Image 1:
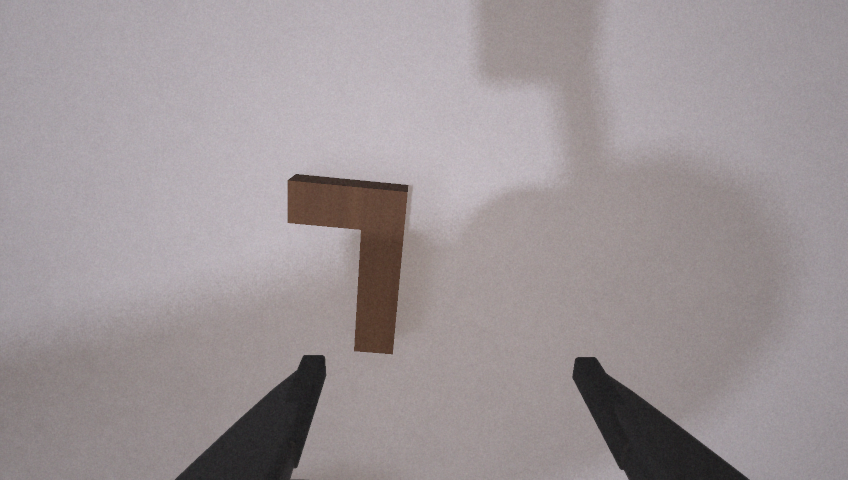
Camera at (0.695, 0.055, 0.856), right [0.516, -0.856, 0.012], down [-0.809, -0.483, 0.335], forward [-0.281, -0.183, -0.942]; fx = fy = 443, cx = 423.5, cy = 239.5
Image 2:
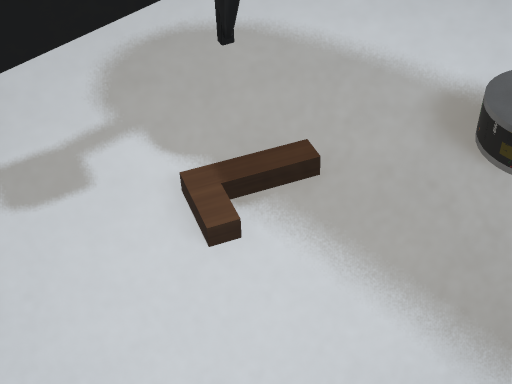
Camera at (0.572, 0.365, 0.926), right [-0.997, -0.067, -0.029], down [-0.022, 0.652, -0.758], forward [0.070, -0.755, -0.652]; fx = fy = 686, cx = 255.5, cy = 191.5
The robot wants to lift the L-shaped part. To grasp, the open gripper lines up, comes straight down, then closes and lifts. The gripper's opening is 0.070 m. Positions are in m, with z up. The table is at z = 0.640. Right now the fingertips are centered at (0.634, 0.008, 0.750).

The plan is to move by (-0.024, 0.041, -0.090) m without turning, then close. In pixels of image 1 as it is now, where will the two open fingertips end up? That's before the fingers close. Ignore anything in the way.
(263, 249) and (412, 251)

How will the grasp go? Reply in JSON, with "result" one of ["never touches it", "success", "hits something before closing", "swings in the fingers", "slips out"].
{"result": "never touches it"}
